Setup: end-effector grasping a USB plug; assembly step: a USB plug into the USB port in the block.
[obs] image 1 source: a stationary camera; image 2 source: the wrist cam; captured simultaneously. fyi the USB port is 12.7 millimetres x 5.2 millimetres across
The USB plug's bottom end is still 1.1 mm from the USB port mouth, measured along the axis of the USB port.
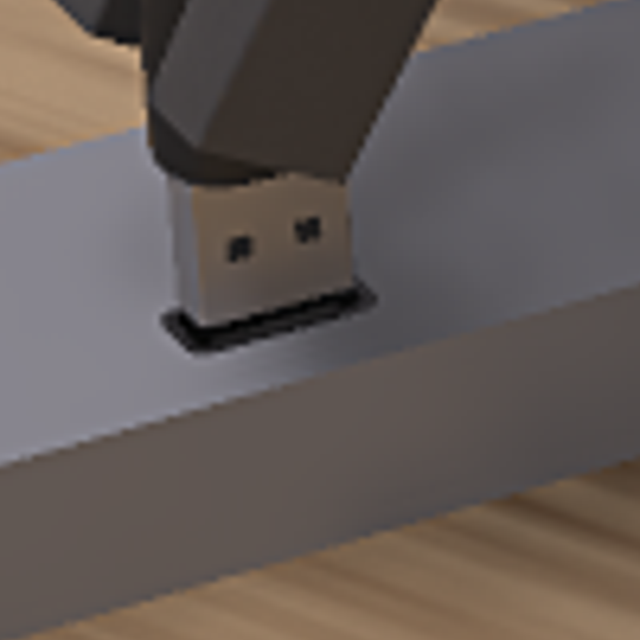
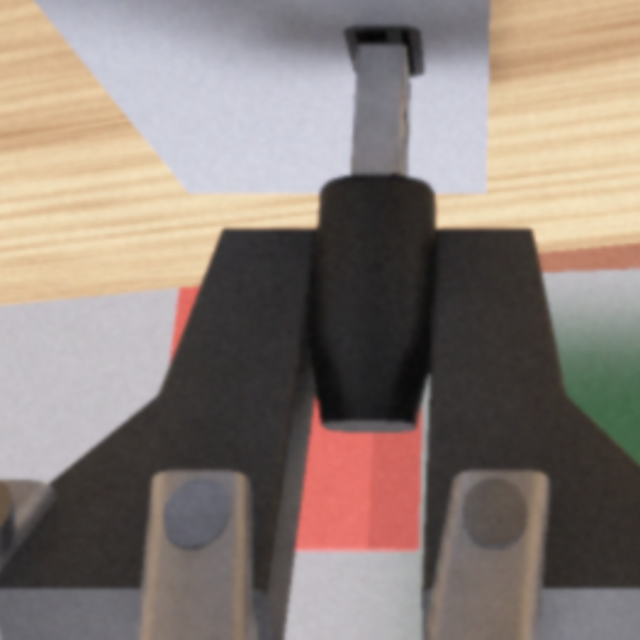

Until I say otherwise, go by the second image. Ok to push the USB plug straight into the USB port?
Yes. It's lined up and straight, so push it straight in.
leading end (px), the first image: [266, 296]
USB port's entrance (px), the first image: [269, 310]
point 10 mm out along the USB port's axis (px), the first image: [258, 186]
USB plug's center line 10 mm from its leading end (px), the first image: [257, 172]
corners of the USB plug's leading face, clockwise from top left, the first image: [176, 304], [331, 262], [357, 289], [200, 331]
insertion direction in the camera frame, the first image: [0.05, 0.91, 0.41]
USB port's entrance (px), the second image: [385, 52]
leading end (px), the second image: [385, 64]
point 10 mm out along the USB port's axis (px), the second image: [381, 157]
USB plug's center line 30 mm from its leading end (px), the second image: [369, 421]
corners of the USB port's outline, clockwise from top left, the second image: [353, 29], [409, 29], [415, 73], [364, 73]
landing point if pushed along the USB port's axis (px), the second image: [385, 52]
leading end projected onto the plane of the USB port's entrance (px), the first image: [268, 311]
